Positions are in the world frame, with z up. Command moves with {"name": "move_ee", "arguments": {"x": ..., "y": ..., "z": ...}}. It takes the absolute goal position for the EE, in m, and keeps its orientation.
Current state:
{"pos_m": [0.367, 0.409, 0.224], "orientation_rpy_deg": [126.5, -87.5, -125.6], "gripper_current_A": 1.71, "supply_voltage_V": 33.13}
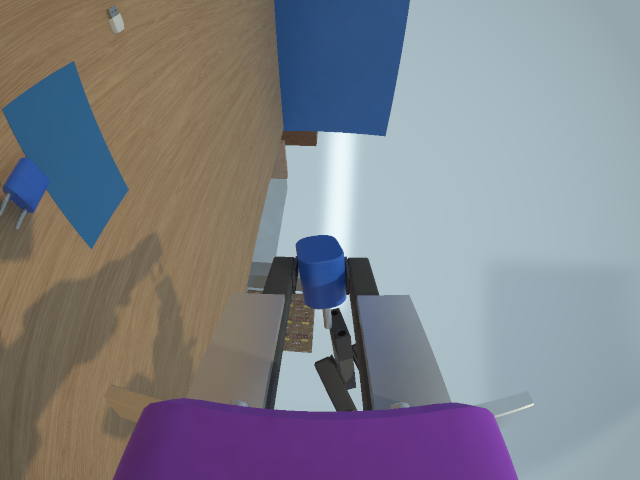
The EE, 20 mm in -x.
{"name": "move_ee", "arguments": {"x": 0.347, "y": 0.409, "z": 0.224}}
